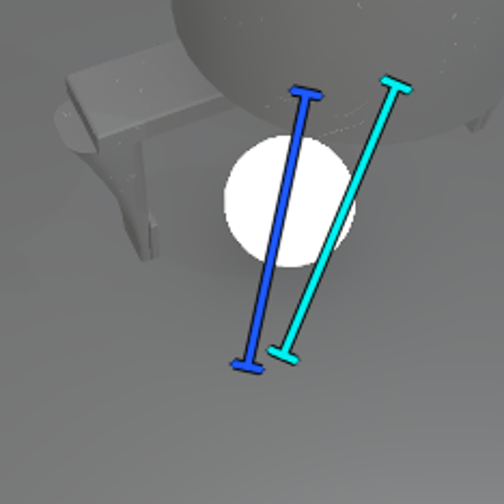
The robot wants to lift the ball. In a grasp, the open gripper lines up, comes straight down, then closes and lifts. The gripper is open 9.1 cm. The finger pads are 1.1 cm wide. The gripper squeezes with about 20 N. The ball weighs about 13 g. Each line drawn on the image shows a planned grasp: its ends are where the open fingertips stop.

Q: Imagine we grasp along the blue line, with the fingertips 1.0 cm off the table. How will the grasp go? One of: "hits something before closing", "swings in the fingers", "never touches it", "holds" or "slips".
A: holds
